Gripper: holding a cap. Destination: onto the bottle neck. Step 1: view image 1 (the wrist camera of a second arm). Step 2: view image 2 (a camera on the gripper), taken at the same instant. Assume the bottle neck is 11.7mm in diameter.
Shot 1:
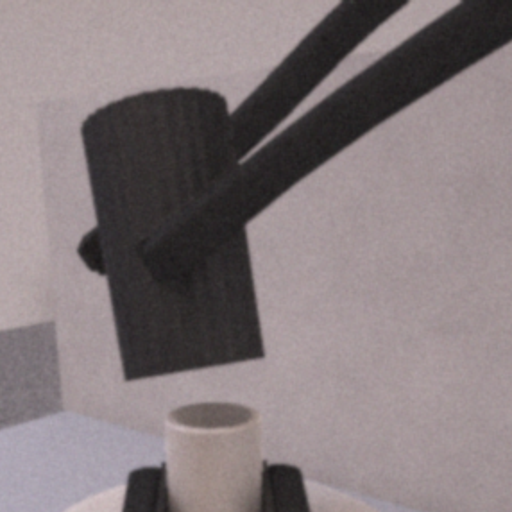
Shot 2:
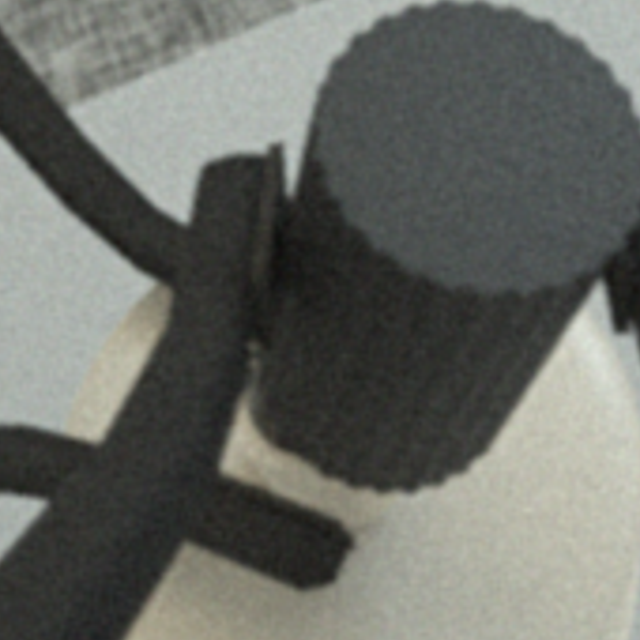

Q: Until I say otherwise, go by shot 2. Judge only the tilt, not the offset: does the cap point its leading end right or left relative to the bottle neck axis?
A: left
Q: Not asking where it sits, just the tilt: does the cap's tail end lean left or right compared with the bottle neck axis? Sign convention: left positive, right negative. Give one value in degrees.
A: -15.5
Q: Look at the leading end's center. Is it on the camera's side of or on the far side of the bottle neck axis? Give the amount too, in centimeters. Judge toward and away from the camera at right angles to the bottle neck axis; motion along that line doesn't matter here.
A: 0.19 cm to the camera's side
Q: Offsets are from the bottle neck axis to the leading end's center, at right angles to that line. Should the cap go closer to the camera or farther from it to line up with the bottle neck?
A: Farther
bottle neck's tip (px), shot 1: (213, 415)
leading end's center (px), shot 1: (194, 369)
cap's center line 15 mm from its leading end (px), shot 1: (174, 246)
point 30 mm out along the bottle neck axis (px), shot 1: (207, 140)
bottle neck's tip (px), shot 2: (313, 392)
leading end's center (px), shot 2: (384, 368)
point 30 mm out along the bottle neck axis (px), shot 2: (230, 190)
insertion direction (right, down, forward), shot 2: [0.13, 0.49, 0.86]
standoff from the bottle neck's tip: 0.44 cm
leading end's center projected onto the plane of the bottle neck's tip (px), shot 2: (391, 392)
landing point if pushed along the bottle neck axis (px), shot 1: (195, 404)
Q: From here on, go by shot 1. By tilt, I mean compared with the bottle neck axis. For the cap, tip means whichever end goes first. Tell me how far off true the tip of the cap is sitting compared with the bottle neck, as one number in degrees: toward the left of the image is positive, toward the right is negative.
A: -7.7°
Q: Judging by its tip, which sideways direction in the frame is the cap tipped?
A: Right
